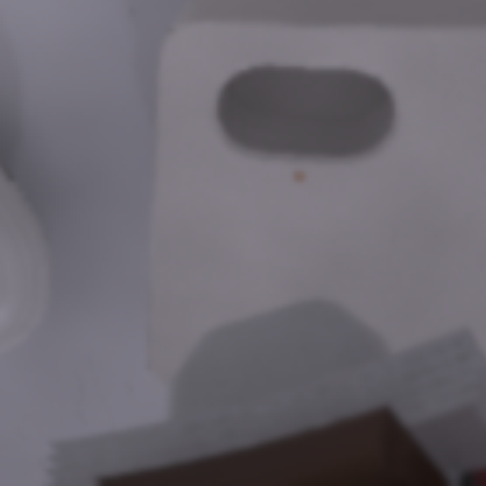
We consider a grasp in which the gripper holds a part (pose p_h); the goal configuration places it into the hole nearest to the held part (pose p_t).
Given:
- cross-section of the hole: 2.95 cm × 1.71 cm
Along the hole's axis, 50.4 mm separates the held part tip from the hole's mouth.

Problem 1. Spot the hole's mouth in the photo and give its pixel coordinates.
[304, 114]
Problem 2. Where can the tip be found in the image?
[274, 337]
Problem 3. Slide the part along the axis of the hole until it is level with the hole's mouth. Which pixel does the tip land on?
[309, 163]
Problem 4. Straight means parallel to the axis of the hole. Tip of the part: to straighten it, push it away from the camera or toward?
Away
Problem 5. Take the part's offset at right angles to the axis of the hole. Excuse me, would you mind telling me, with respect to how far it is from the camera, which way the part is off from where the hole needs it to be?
Too far from the camera
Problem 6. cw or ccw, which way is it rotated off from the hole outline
ccw
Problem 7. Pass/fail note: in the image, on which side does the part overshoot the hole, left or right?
Right
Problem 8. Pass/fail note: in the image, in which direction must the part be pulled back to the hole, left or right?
Left
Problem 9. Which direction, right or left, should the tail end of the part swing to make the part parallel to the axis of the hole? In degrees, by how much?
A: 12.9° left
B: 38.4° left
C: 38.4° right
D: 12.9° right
A
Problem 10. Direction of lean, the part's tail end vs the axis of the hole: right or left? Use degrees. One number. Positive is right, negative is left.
12.9
